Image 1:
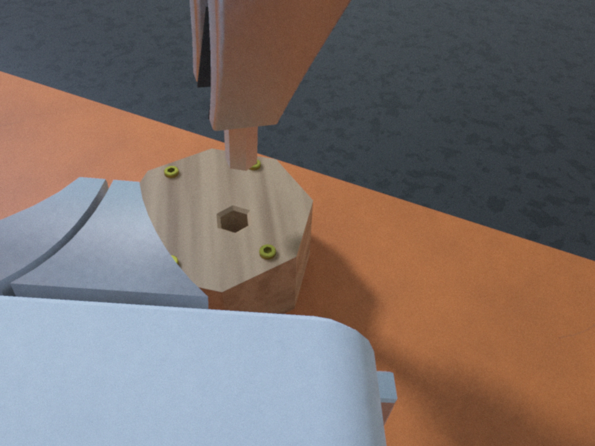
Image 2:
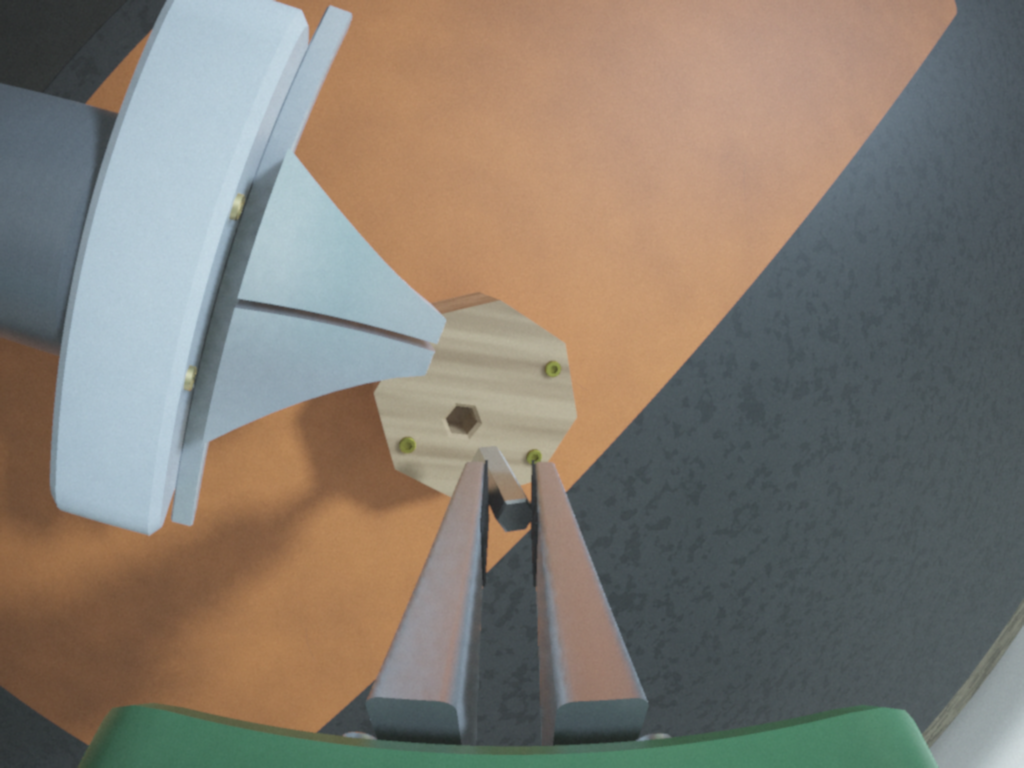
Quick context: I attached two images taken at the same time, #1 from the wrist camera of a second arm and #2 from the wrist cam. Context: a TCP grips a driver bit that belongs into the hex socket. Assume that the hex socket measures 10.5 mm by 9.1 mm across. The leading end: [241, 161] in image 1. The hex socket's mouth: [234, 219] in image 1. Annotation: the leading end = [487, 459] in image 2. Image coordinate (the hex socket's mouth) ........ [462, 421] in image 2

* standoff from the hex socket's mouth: 21 mm
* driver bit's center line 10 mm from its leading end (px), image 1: [240, 136]
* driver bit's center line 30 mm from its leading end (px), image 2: [513, 511]
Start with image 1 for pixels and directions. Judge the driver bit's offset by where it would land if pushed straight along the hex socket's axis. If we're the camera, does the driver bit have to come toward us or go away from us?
toward us
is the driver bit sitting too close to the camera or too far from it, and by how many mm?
too far from the camera, 4 mm
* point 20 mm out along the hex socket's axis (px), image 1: [229, 174]
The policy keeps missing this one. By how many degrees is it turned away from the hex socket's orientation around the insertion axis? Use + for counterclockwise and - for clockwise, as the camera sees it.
13°
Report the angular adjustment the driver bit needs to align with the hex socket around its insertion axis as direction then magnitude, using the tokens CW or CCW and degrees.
CW 13
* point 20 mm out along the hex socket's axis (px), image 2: [476, 443]
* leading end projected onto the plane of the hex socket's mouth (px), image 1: [245, 210]
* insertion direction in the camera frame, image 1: [-0.02, 0.67, 0.74]
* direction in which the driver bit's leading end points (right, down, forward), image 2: [-0.24, -0.29, 0.92]
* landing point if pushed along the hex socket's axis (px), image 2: [471, 434]
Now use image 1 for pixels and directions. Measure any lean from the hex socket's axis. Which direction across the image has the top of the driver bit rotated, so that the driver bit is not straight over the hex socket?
Right
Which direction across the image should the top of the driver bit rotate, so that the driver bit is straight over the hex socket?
Left
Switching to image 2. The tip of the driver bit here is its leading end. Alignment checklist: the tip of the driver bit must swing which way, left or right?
left
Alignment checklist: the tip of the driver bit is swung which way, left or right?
right
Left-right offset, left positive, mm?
-3 mm
